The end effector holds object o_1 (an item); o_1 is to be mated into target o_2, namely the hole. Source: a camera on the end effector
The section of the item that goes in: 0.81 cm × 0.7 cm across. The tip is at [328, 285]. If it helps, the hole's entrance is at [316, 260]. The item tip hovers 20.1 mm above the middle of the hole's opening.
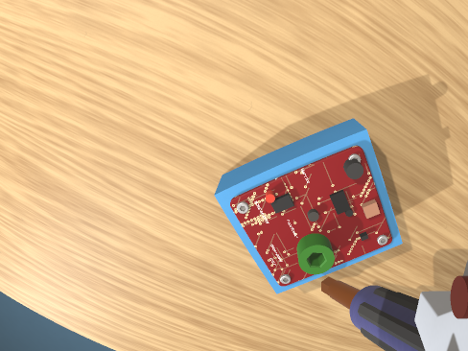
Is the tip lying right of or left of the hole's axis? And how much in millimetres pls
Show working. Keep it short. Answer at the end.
Tip at [328, 285], hole at [316, 260]
Gap along the axis ≈ 20.1 mm
Pushed straight in, it lands at [322, 258]
Its miss has a component of 5.6 px right
Scale that way ≈ 2.05 px/mm
Offset = 5.6 / 2.05 = 2.7 mm
Final answer: right, 2.7 mm
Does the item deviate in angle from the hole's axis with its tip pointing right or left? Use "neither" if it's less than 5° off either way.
left
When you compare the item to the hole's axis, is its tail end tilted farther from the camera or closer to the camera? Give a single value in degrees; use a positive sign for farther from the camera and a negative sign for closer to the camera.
-25
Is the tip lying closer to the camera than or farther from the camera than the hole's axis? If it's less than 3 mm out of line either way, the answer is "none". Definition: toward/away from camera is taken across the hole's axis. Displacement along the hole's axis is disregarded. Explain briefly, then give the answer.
Tip at [328, 285], hole at [316, 260]
Gap along the axis ≈ 20.1 mm
Pushed straight in, it lands at [322, 258]
Its miss has a component of 0.2 px closer to the camera
Scale that way ≈ 1.65 px/mm
Offset = 0.2 / 1.65 = 0.1 mm
Final answer: none
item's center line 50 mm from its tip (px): [388, 317]
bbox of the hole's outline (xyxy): [308, 253, 325, 266]
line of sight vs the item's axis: 24°
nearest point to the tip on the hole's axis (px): [322, 287]
